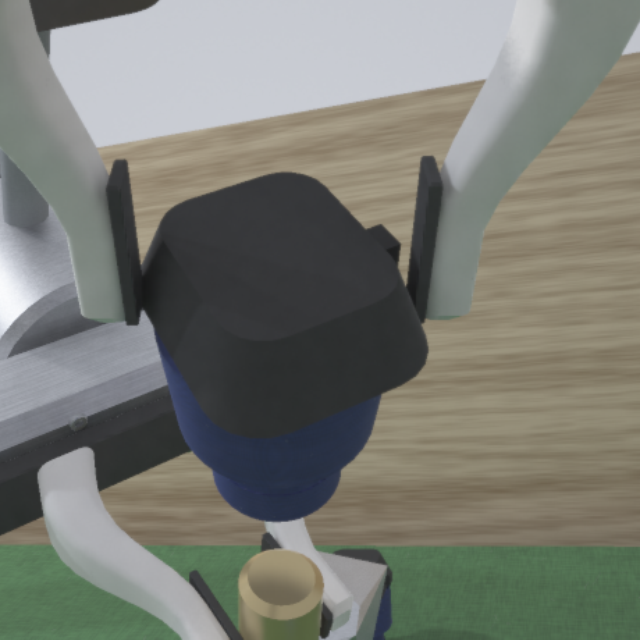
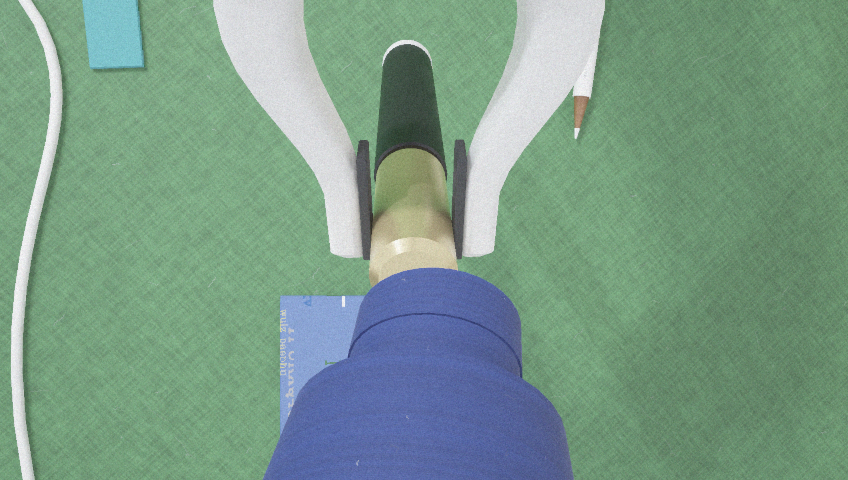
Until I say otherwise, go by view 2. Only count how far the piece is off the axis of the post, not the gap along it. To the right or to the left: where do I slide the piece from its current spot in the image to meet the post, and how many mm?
To the left, 4.1 mm
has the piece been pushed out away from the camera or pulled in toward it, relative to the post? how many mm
pulled in toward the camera, 8.1 mm
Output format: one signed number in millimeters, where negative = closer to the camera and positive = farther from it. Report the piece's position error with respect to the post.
-8.1
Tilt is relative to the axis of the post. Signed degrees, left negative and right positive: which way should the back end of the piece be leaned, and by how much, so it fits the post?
+8°
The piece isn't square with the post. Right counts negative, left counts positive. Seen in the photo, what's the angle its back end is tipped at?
8°
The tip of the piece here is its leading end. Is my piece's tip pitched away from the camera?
No.
